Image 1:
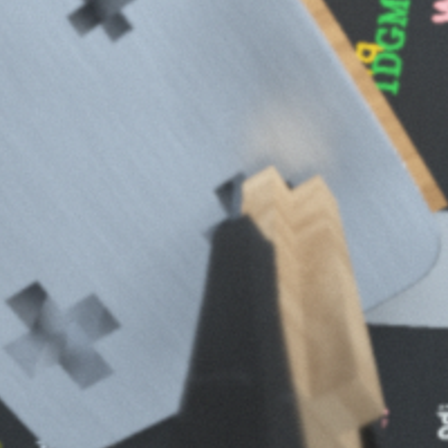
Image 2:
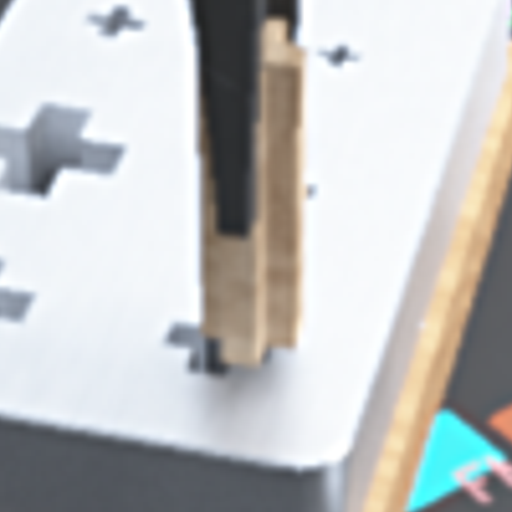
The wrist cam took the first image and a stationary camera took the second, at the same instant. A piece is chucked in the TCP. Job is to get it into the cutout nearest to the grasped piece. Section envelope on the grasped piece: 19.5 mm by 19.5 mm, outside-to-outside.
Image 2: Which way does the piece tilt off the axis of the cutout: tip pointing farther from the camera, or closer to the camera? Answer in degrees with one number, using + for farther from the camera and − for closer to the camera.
1

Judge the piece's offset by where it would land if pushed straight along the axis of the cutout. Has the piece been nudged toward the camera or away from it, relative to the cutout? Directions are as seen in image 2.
Toward it

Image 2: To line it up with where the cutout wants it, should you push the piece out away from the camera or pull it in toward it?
Push out

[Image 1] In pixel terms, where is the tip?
(285, 212)

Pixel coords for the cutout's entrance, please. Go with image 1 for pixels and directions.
(255, 222)

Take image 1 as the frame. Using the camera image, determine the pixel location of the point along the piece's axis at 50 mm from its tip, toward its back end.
(295, 359)

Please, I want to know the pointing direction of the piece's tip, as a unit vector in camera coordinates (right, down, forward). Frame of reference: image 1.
[0.02, -0.35, 0.94]

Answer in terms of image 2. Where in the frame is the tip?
(252, 332)

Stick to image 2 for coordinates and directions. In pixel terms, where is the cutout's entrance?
(218, 340)

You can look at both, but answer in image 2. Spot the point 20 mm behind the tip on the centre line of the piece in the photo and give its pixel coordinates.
(252, 250)

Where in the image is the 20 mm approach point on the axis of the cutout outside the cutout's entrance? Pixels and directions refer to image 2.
(218, 258)

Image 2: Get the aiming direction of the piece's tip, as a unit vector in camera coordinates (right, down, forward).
[-0.02, 0.76, 0.65]

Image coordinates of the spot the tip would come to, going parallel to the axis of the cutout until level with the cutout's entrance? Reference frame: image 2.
(252, 346)

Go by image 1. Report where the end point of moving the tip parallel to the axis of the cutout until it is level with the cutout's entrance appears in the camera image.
(284, 205)

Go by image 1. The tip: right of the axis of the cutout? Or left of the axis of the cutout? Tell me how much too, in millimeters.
right, 5.9 mm

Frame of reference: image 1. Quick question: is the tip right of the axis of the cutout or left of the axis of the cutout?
right

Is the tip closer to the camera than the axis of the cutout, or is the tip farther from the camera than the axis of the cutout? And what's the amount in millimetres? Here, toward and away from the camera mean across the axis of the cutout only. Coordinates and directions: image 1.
closer, 3.4 mm
